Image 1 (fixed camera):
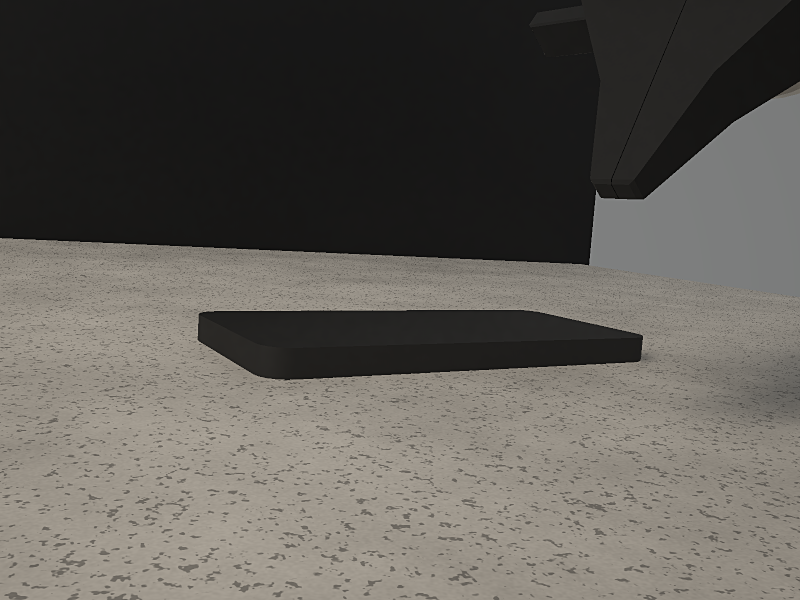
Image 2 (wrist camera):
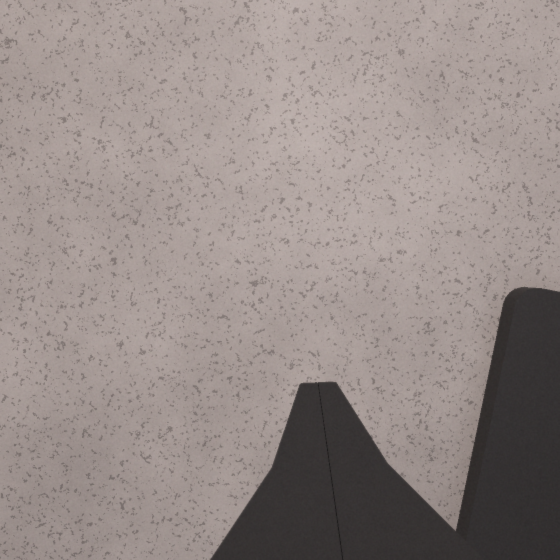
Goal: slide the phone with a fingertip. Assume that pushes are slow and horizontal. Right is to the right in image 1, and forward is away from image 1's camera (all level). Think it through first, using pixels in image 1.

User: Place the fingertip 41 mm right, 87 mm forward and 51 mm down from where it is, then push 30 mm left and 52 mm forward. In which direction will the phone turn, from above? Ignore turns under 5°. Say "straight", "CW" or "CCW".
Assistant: Center of mass: [427, 337]
Path: [653, 364] to [535, 334]
Looking along the push, its line passes 49 mm right of the center of mass.
Pushing on the right turns it counterclockwise.
Answer: CCW
